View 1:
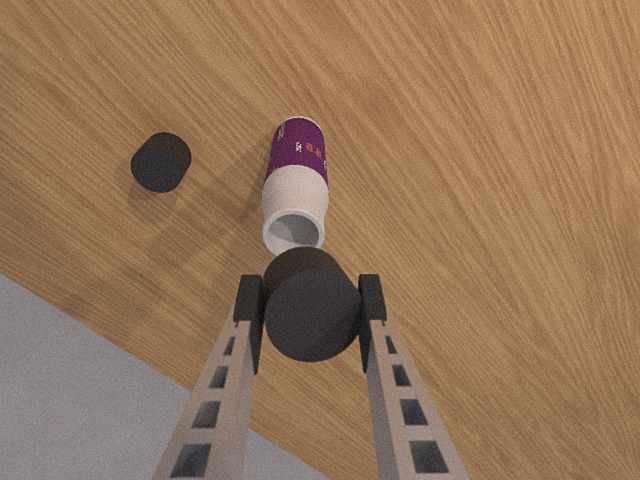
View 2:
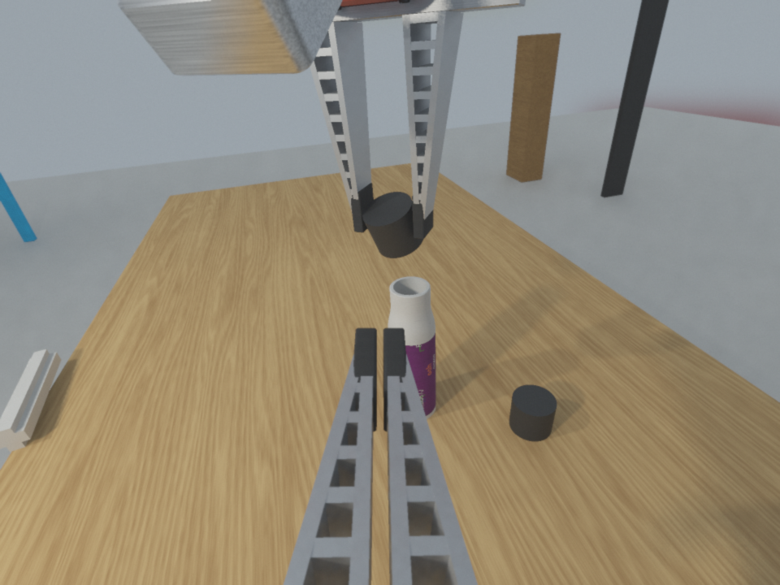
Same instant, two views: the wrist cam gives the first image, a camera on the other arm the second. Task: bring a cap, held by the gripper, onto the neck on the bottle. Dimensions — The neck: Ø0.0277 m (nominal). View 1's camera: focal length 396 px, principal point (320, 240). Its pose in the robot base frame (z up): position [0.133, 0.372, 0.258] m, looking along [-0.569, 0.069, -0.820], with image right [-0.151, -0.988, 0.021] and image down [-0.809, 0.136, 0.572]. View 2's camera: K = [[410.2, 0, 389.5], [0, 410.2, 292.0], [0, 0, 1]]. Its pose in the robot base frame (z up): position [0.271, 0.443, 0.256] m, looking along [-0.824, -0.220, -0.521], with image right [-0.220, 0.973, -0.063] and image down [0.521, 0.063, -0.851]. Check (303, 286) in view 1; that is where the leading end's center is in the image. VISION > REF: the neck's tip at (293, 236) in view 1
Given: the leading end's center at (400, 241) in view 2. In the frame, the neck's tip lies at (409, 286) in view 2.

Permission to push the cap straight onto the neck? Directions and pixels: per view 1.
Not yet. Tilt the cap's rear end 8° left and 21° to the far side, pivoting on its leading end. Move the cap 4.9 mm left. Then slide it straight on.
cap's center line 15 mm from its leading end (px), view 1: (309, 302)
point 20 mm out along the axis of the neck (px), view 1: (291, 264)
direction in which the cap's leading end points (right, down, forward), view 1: [-0.18, -0.24, 0.95]
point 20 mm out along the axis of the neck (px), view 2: (408, 259)
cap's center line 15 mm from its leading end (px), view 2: (393, 223)
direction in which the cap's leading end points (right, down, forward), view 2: [0.33, 0.63, 0.70]
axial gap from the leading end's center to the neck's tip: 32.7 mm
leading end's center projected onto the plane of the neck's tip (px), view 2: (403, 285)
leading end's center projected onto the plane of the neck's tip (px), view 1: (304, 236)
